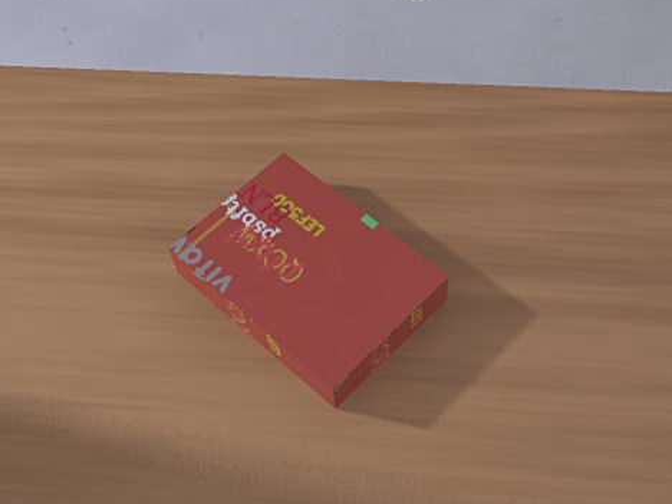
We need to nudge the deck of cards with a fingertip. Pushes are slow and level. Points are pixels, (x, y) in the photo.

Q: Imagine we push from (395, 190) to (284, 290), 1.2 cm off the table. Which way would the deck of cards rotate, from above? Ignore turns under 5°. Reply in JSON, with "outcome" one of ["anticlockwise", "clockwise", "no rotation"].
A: {"outcome": "no rotation"}
